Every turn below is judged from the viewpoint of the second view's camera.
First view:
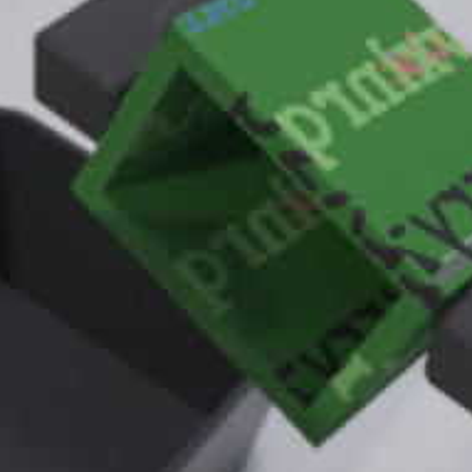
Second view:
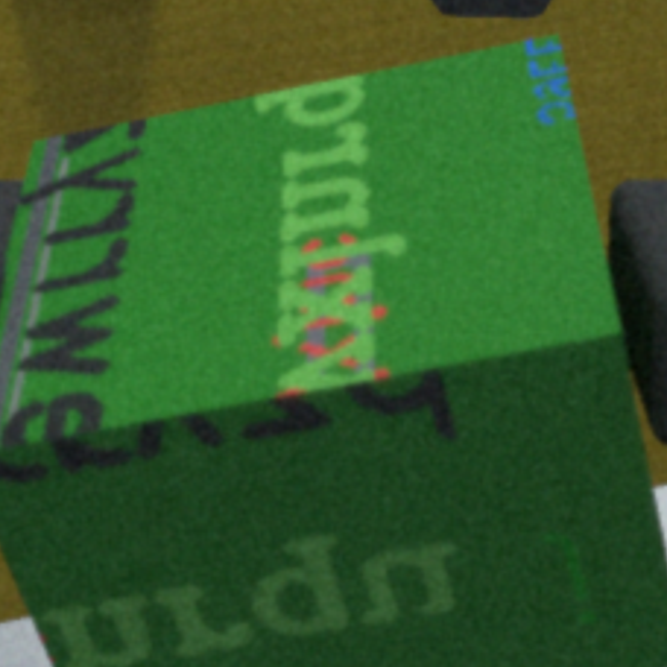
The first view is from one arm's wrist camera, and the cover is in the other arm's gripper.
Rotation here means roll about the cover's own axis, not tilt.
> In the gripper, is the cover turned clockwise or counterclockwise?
Counterclockwise
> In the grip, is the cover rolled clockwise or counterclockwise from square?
Counterclockwise
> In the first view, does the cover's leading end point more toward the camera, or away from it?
Toward
